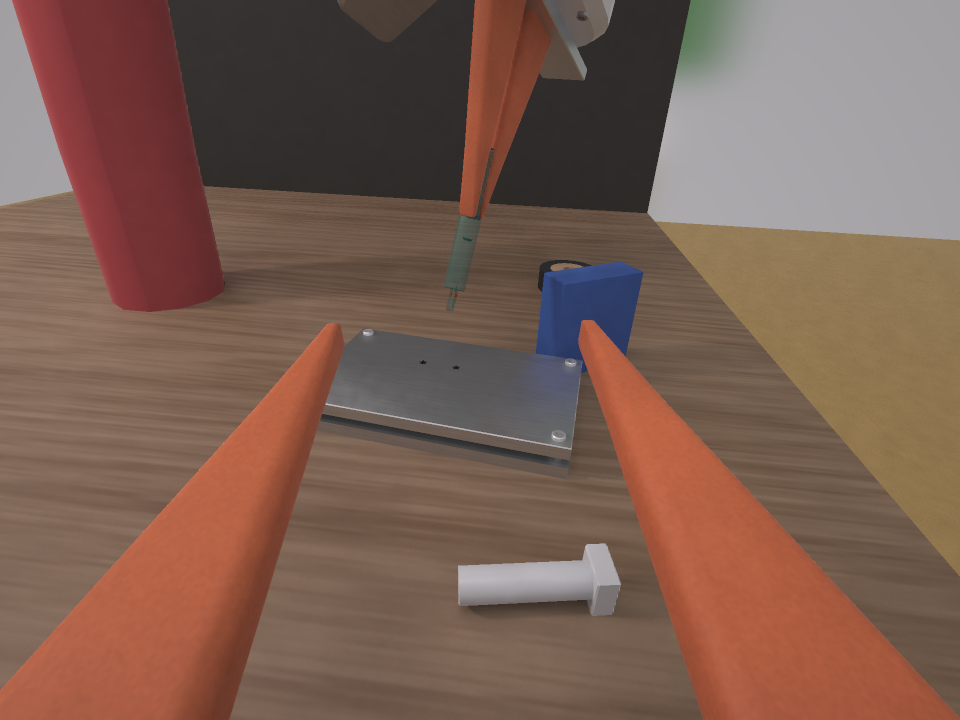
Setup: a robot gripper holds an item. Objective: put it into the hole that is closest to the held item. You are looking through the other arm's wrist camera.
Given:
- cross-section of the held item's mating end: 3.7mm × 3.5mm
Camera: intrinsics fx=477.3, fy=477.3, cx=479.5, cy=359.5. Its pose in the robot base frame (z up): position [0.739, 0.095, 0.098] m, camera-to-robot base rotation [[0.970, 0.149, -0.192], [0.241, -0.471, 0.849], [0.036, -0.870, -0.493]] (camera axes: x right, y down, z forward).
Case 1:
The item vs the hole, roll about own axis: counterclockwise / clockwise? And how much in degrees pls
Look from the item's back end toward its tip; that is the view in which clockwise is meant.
Hard to tell from this view: probably between 52° clockwise and 4° counterclockwise. I'd look again from closer, or from another side.
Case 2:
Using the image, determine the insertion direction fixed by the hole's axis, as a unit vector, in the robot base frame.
[0.00, 0.00, -1.00]
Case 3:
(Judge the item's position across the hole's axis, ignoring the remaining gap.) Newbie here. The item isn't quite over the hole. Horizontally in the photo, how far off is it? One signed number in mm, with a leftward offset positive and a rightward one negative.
+3.3 mm
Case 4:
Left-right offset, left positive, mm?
3.3 mm
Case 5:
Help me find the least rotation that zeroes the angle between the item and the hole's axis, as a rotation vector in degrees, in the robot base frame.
[20, -7, 0]
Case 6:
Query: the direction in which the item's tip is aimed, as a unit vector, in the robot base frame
[-0.12, -0.35, -0.93]
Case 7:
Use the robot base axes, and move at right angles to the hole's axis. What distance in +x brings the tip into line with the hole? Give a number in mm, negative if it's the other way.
3.9
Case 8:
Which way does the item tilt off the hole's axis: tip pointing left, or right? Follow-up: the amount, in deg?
left, 12°
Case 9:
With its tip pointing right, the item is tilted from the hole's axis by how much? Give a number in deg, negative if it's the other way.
-12
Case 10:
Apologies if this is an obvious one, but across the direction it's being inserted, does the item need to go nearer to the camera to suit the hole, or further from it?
nearer
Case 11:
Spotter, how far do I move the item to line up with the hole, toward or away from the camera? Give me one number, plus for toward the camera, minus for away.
+2.6 mm
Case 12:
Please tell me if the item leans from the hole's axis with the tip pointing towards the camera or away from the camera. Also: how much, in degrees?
towards, 18°
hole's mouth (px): (456, 367)
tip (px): (449, 310)
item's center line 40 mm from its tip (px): (469, 219)
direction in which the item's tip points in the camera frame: [-0.23, 0.95, 0.18]
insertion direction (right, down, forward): [-0.04, 0.87, 0.49]
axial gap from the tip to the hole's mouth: 28.4 mm
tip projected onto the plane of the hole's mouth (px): (449, 364)
